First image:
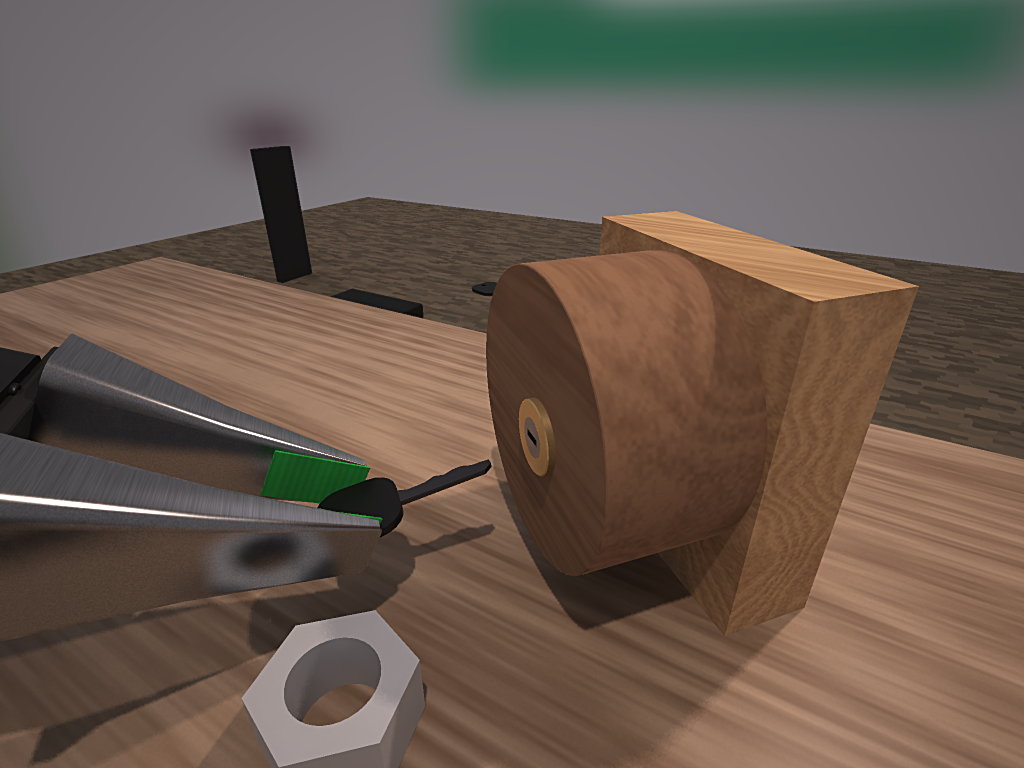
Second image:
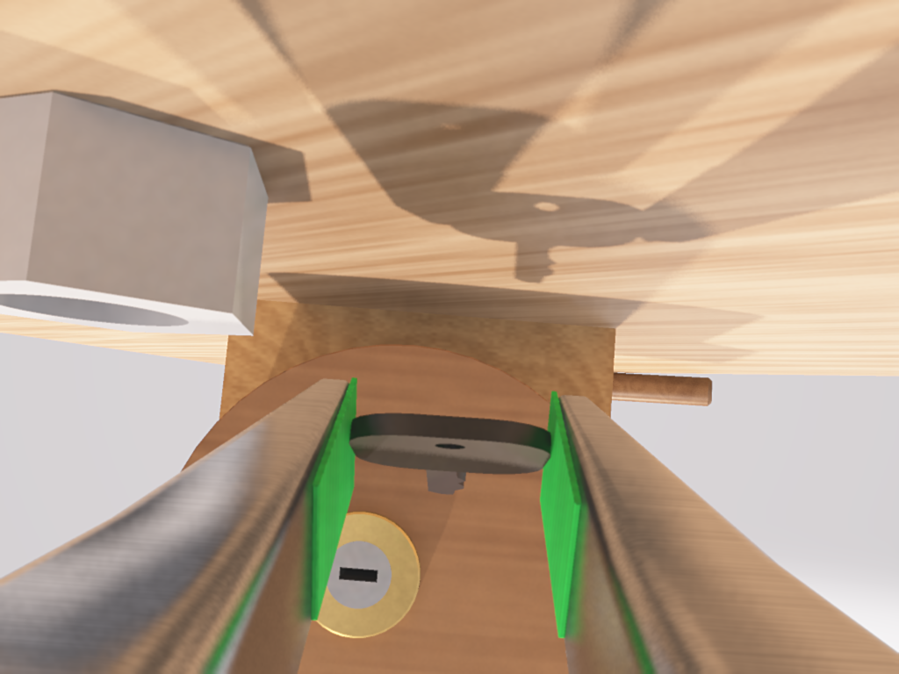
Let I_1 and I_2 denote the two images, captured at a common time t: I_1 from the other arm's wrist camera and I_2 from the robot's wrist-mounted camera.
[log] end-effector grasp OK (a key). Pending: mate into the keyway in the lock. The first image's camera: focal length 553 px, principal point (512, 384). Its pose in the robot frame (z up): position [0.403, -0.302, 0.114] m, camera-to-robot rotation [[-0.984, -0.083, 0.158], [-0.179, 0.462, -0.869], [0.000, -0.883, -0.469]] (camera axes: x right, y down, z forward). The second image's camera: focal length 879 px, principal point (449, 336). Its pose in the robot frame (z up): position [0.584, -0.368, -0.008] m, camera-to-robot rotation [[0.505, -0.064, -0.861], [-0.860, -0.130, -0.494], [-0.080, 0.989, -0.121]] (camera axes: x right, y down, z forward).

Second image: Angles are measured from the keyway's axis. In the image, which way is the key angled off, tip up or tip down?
Tip down
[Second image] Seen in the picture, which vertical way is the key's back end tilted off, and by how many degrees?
Up, 10.3°
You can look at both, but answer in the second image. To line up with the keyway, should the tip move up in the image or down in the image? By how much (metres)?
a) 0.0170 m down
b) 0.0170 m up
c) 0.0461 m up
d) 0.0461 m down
a
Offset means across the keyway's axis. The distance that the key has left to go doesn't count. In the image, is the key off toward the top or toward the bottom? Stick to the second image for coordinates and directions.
Top
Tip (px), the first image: (490, 462)
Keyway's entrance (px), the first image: (532, 437)
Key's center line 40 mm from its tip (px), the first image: (376, 505)
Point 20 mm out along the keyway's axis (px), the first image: (469, 450)
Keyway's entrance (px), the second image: (358, 574)
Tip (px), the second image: (447, 489)
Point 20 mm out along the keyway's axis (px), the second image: (347, 591)
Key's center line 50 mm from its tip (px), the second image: (450, 441)
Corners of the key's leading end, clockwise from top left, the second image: (441, 484), (453, 484), (452, 494), (441, 494)
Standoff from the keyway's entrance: 0.0087 m
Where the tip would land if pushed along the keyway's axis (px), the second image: (447, 487)
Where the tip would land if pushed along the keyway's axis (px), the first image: (514, 457)
